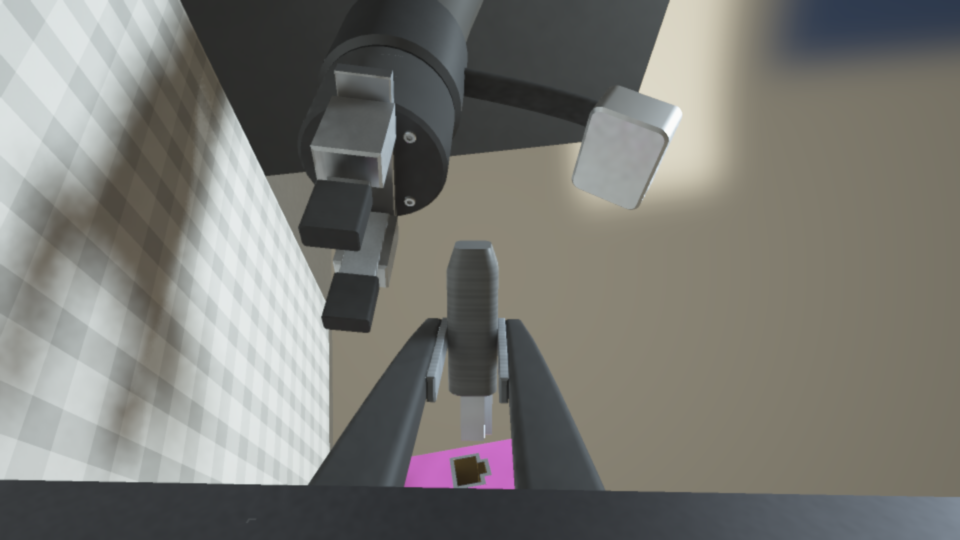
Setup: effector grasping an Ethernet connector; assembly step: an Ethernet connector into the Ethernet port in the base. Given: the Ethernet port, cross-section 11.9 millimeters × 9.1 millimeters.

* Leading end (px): (473, 429)
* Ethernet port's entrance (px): (467, 470)
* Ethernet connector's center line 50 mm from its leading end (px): (473, 265)
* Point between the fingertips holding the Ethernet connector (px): (473, 327)
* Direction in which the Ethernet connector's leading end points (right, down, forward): [0.00, 0.97, 0.26]
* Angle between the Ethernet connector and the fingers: 90°
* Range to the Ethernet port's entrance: 15.5 cm
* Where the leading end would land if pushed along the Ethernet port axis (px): (477, 463)
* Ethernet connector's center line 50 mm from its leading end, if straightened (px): (454, 267)
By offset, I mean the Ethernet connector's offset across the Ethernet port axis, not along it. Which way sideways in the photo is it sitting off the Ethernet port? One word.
right
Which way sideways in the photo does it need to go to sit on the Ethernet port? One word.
left
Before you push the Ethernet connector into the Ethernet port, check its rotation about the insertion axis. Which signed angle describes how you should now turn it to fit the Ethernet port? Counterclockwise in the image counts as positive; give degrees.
+10°
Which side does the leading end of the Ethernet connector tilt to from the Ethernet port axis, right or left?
Left
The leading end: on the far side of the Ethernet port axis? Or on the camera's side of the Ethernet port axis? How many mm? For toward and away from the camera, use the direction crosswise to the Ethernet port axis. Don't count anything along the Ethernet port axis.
Far side, 2.7 mm
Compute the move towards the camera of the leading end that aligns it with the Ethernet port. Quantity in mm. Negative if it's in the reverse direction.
2.7
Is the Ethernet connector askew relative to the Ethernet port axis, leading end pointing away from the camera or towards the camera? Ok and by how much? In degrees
Towards, 1°
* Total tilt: 6°
